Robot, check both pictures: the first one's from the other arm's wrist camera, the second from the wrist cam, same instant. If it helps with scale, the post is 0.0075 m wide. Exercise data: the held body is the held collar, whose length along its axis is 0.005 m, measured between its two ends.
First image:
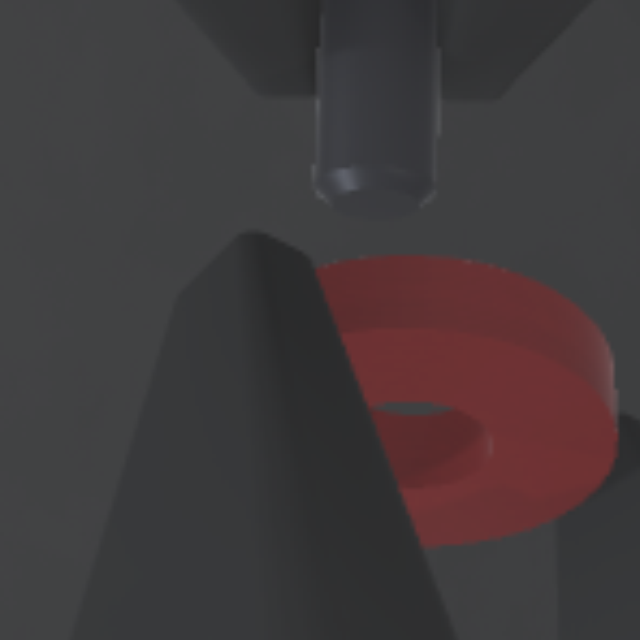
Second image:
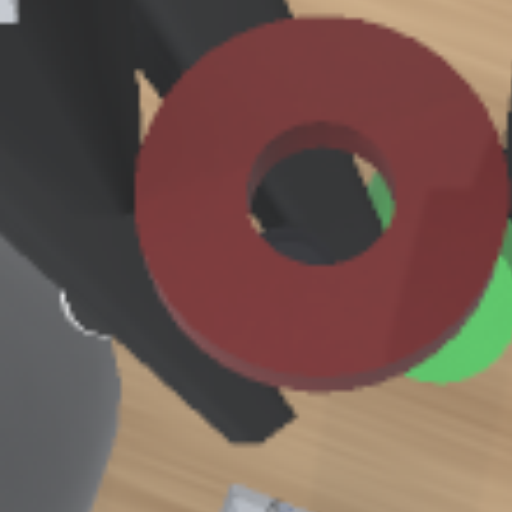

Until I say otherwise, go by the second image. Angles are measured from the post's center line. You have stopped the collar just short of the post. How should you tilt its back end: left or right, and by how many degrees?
Right, 11°
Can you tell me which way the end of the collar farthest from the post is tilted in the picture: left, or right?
Left
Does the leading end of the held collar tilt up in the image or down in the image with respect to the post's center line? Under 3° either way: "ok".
down
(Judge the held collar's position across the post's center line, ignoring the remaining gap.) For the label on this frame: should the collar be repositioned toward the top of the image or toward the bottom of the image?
Bottom
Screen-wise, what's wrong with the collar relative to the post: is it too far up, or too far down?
It's too far up on the screen.
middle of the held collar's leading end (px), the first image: [412, 371]
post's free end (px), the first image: [375, 204]
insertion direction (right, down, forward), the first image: [0.03, -0.94, 0.35]
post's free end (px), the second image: [289, 281]
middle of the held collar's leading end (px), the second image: [322, 216]
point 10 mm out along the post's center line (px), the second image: [317, 279]
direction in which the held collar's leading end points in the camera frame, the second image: [0.03, 0.19, 0.98]
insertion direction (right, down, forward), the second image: [-0.17, -0.05, 0.98]
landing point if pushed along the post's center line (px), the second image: [290, 223]
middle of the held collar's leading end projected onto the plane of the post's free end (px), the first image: [415, 186]
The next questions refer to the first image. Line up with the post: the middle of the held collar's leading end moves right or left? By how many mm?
2.4 mm left
